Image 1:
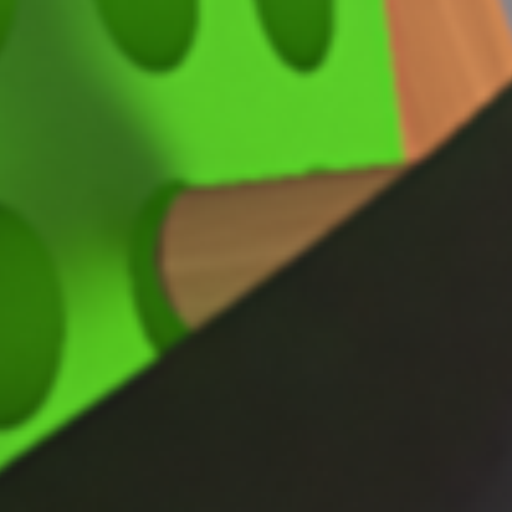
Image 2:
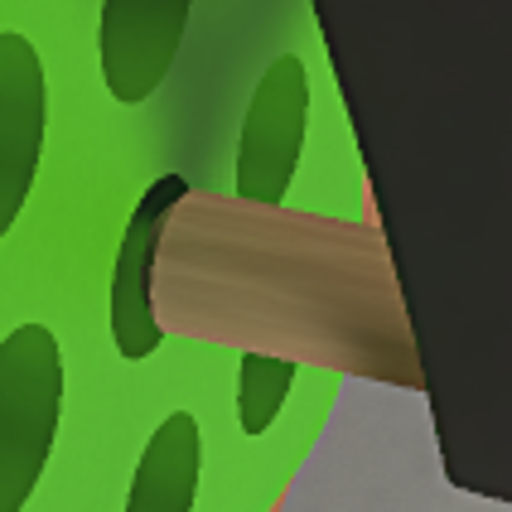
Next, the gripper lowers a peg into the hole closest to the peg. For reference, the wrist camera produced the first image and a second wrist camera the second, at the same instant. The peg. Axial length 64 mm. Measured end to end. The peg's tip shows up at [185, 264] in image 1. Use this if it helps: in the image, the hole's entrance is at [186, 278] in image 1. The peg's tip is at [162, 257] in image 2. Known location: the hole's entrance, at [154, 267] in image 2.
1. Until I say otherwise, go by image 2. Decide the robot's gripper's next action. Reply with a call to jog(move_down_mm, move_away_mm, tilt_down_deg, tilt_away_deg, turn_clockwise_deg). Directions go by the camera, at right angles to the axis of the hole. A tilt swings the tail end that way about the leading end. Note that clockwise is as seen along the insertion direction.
jog(0.9, -0.7, 1, 0, 0)
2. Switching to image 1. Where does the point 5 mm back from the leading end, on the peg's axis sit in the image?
[253, 256]
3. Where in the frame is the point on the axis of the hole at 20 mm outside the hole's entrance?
[461, 250]
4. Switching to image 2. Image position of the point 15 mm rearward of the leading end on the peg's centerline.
[351, 298]
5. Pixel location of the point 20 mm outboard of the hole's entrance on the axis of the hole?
[407, 325]
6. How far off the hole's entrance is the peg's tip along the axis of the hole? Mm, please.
0 mm
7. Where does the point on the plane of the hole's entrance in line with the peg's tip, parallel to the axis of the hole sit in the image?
[160, 256]
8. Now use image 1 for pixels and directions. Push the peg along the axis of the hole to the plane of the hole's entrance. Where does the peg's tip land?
[182, 264]
